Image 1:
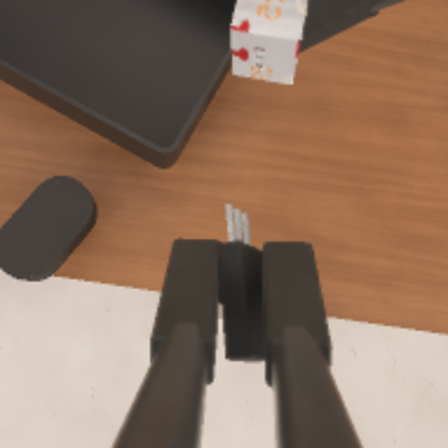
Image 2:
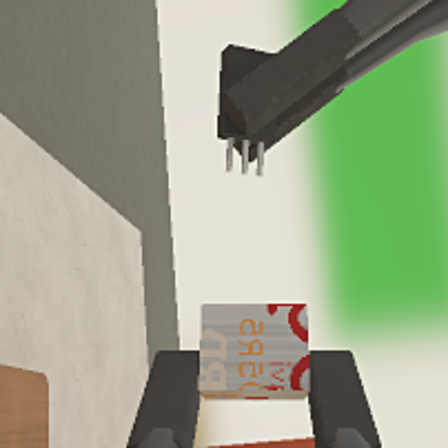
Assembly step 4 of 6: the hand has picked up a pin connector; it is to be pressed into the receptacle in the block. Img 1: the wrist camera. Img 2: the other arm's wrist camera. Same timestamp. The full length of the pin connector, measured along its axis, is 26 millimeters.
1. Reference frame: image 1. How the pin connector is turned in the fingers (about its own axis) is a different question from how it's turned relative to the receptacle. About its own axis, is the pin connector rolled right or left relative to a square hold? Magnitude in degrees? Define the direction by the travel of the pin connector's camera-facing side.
Left, 23°

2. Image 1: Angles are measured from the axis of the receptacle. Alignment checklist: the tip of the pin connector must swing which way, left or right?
right

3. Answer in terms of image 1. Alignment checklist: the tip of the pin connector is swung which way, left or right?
left

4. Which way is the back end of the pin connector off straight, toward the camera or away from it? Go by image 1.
Toward the camera, by 4°.

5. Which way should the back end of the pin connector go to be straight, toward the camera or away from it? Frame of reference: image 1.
Away from the camera, by 4°.

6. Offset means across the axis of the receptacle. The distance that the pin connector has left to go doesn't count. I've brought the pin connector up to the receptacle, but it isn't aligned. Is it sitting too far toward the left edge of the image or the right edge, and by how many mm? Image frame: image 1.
The right edge, 1.6 mm

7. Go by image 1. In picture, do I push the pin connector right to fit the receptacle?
No

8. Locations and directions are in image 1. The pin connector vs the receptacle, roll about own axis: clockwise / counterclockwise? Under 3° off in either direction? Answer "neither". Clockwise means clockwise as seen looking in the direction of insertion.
Counterclockwise

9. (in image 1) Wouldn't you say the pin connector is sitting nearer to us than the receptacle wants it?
No

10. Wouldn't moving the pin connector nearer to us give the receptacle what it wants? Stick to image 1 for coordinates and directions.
Yes

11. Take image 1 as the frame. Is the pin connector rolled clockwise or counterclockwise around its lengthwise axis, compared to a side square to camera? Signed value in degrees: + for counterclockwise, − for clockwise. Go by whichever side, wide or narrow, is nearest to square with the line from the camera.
+22

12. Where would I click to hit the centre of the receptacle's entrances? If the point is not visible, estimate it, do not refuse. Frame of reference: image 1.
[259, 58]

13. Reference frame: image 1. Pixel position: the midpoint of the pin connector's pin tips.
[237, 209]

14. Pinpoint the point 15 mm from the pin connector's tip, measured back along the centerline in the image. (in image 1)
[245, 292]

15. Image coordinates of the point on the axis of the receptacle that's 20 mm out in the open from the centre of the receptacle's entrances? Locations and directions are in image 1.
[239, 153]

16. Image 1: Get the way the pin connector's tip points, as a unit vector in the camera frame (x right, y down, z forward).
[-0.08, -0.91, 0.41]

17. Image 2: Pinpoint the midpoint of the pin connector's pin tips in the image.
[244, 173]

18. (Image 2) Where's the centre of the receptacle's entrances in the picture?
[254, 313]

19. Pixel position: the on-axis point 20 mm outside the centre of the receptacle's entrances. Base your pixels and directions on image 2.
[254, 220]

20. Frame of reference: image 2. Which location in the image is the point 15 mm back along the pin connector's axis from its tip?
[247, 103]

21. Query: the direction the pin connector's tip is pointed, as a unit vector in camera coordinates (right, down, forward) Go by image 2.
[-0.05, 1.00, -0.05]

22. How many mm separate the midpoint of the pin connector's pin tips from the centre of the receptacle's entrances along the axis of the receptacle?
30.0 mm

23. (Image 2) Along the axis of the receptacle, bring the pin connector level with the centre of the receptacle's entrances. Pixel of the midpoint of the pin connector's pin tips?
[243, 311]

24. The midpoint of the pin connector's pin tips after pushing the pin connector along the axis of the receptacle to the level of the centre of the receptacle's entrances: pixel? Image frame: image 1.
[266, 64]
